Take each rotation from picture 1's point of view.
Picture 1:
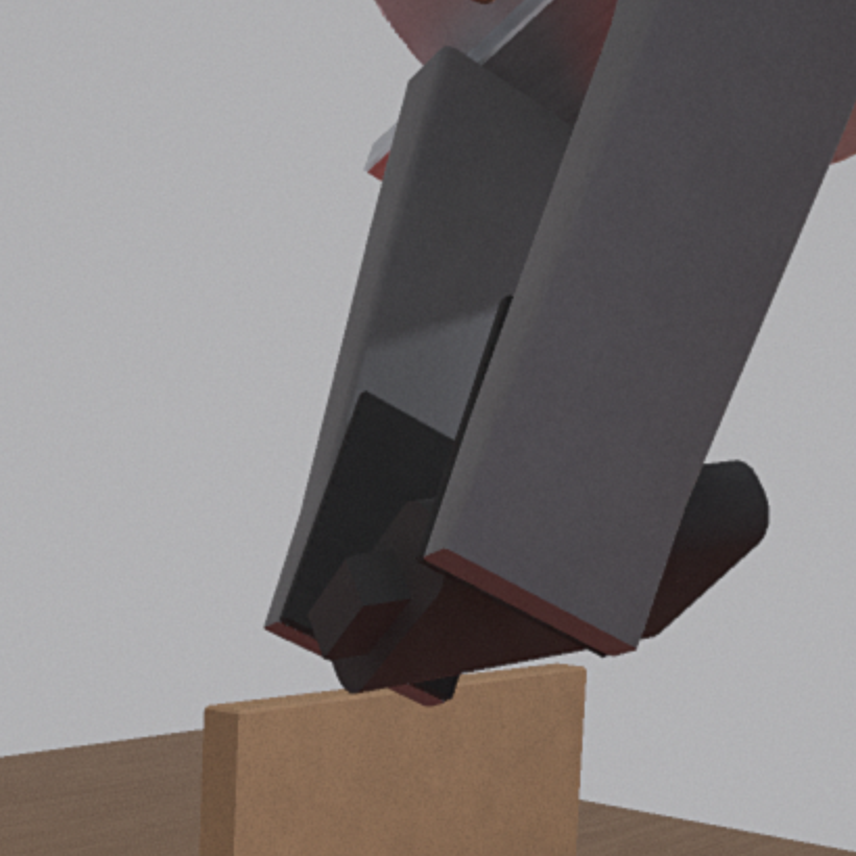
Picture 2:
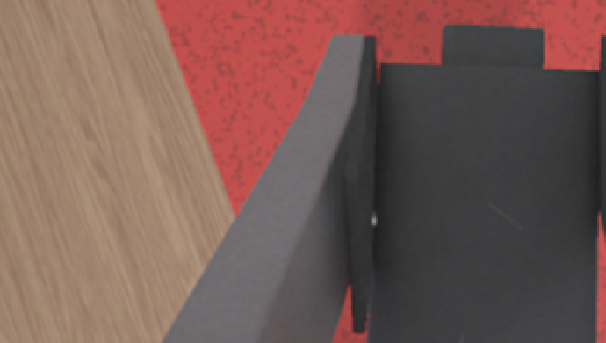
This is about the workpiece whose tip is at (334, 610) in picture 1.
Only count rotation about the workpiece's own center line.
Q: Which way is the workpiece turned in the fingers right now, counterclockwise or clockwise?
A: Counterclockwise
